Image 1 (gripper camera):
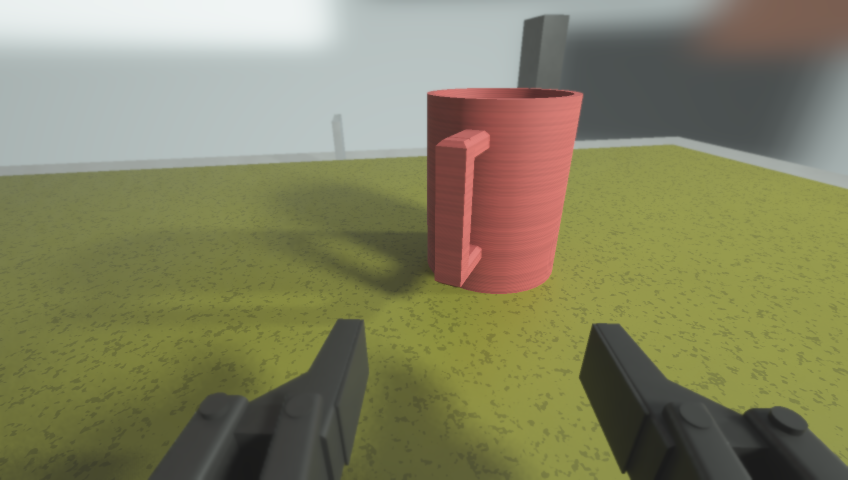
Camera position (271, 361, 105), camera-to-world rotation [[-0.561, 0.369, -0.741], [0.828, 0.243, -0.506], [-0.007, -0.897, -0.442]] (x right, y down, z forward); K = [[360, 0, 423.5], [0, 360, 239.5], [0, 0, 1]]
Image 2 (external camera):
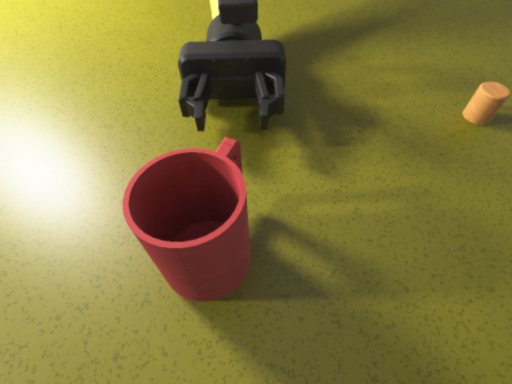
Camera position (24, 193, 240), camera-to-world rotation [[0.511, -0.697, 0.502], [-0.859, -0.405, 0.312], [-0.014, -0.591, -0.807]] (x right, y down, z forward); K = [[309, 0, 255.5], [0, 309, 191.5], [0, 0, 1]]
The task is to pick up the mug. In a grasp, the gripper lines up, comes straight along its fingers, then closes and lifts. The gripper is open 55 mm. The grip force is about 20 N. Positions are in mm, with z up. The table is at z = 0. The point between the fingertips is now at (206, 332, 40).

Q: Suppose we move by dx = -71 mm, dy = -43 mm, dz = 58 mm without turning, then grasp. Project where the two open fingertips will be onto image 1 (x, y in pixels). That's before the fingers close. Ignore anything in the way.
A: (395, 82) and (537, 81)

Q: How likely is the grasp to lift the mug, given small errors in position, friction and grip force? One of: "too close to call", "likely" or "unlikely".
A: unlikely
